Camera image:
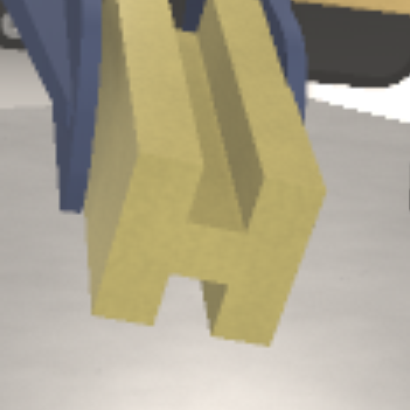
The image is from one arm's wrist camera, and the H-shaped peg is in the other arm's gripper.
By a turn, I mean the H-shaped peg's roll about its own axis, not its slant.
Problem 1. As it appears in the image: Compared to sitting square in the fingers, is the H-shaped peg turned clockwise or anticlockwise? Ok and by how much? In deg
7° clockwise

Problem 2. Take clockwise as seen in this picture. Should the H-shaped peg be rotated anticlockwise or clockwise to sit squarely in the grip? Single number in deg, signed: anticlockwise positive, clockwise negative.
7

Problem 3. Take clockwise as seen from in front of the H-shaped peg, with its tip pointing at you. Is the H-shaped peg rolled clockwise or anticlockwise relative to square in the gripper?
Clockwise

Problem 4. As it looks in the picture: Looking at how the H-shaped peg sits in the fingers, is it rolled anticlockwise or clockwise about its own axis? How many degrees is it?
7° clockwise
